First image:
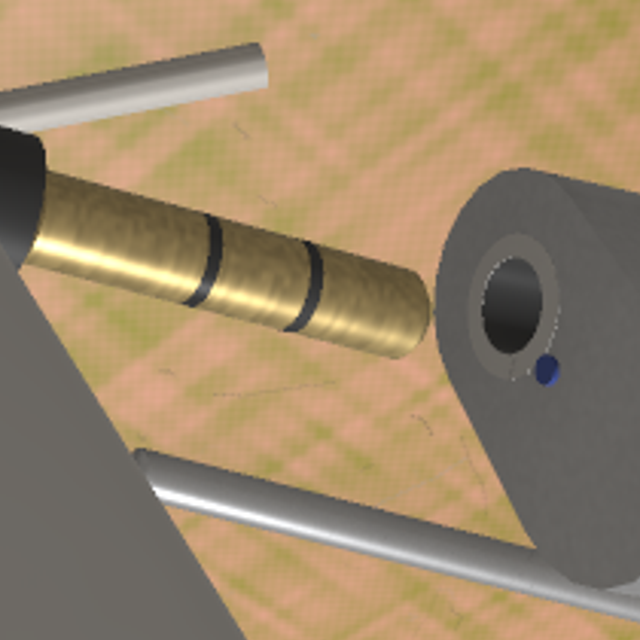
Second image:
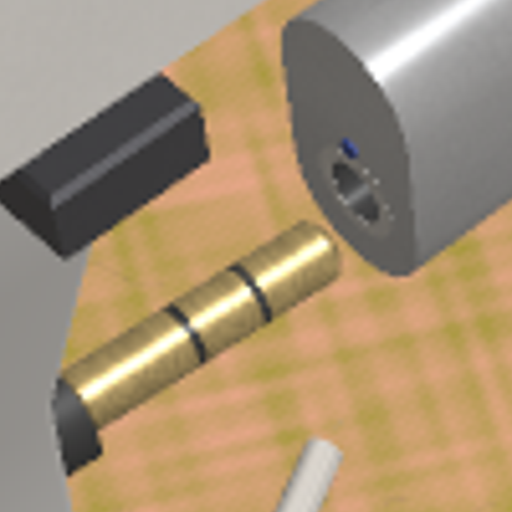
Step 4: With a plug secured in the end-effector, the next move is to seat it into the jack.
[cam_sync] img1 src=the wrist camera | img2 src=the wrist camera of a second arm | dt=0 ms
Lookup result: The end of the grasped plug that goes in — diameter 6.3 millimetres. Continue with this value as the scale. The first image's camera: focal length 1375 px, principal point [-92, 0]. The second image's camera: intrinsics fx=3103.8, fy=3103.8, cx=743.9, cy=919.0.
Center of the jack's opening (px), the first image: [511, 305]
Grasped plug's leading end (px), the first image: [411, 316]
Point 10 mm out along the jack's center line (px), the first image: [381, 278]
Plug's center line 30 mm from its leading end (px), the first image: [15, 210]
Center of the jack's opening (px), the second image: [355, 192]
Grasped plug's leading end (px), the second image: [327, 245]
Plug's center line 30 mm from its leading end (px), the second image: [68, 409]
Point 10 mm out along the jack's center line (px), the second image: [277, 248]
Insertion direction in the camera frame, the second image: [0.70, -0.62, 0.35]
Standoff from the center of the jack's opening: 6 mm
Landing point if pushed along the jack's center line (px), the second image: [375, 209]
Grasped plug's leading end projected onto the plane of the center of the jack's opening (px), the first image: [491, 333]
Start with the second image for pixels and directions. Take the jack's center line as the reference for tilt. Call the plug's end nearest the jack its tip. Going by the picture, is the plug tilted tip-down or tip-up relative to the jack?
tip-down
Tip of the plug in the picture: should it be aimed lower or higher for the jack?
higher
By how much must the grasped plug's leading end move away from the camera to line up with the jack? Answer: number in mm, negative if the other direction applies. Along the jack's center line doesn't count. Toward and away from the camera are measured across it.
+1
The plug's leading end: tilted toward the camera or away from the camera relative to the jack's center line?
Toward
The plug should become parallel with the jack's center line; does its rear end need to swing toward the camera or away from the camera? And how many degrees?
Toward, 2.1°
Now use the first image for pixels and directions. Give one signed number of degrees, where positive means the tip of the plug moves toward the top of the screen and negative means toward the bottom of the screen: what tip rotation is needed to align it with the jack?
3.1
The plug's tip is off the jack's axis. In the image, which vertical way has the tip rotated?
Down
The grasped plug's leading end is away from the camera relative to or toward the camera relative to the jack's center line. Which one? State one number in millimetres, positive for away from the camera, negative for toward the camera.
+2
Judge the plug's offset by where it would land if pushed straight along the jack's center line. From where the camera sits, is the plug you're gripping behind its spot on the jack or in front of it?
Behind
